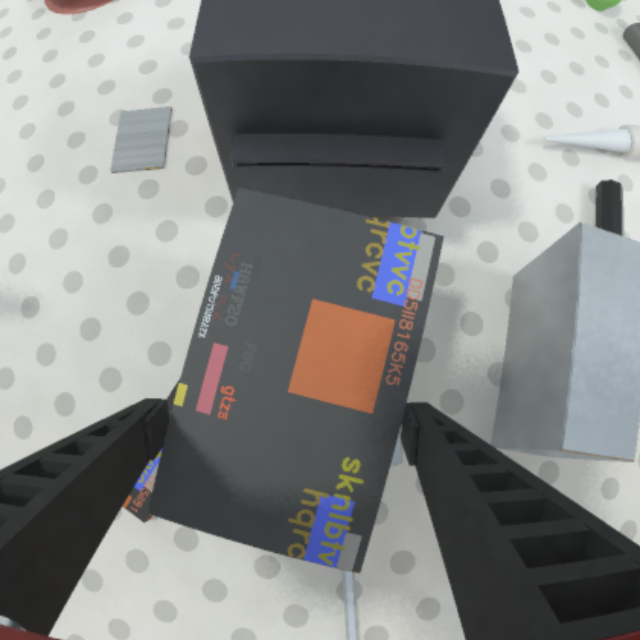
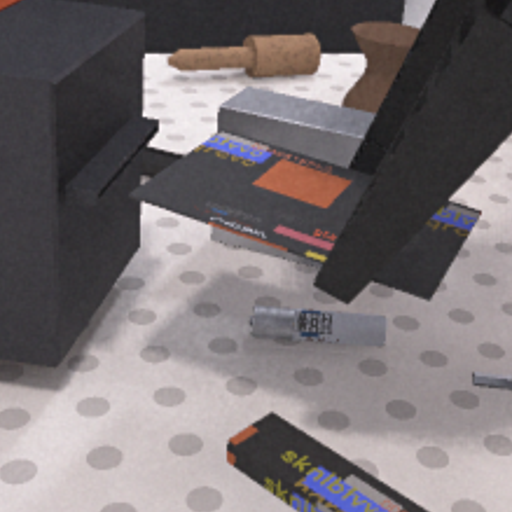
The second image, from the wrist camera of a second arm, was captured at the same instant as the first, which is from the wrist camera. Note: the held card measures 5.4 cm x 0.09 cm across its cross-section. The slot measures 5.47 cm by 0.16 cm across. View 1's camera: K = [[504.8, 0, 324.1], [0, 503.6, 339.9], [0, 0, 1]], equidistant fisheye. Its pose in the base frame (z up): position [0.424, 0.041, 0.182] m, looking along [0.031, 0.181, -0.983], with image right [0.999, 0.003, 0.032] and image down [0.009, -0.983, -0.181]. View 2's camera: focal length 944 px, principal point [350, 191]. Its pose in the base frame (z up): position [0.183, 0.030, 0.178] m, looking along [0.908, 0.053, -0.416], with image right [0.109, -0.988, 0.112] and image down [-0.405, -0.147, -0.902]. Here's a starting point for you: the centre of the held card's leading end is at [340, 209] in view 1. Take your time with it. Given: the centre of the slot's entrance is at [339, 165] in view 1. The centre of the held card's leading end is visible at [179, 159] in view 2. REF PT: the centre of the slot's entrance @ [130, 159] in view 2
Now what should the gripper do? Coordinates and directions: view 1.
Tilt the held card's tail end 14° right and 3° to the near side, pivoting on its leading end. Shift the held card 0.0020 m to the far side. Then slide it straight in.
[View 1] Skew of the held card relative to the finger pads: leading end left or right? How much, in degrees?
14° right
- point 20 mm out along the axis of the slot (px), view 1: [339, 233]
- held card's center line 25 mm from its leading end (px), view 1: [314, 303]
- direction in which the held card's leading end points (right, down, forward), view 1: [0.25, -0.96, 0.12]
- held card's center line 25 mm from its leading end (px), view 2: [255, 185]
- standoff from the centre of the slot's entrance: 0.0144 m
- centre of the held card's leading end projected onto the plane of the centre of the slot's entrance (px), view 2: [130, 152]
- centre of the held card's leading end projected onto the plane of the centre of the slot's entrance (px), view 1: [339, 161]
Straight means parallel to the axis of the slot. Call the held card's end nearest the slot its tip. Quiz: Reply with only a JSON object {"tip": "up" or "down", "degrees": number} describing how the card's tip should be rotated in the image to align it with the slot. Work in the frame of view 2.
{"tip": "down", "degrees": 9}
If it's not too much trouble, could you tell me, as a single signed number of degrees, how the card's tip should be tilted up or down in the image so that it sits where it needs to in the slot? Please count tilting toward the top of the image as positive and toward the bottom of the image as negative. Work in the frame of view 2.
-9°
